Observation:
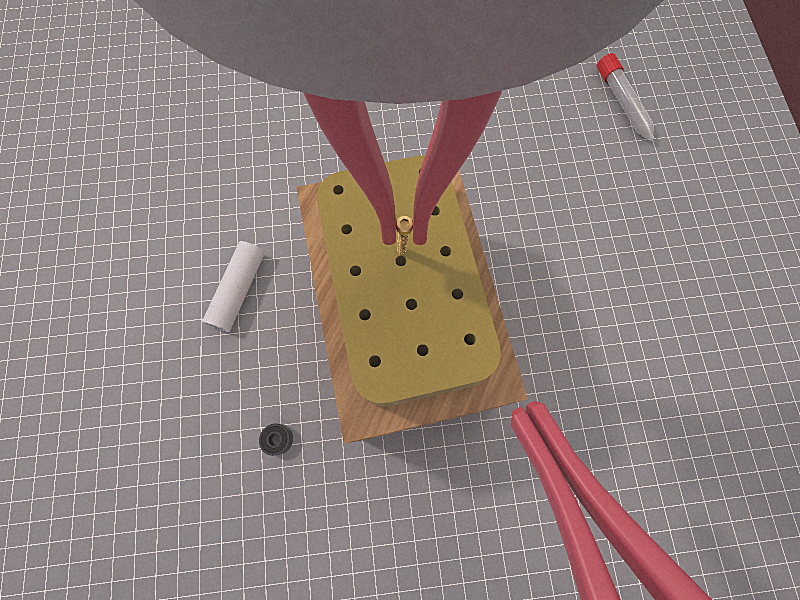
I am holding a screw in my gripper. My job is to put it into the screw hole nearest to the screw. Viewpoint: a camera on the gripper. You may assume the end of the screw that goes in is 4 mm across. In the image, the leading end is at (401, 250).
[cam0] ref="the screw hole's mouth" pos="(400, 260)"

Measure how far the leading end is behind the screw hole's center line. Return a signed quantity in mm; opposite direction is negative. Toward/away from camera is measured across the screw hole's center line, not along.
4.4

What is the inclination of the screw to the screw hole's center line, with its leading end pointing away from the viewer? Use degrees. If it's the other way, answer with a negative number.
5.5

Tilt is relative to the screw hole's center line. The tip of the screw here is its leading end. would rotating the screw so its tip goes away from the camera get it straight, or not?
no
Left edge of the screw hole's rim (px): (395, 261)
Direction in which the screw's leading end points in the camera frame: [-0.05, 0.19, 0.98]
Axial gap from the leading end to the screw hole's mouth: 1.2 mm
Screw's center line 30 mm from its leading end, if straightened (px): (400, 217)
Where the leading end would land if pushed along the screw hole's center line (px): (401, 251)
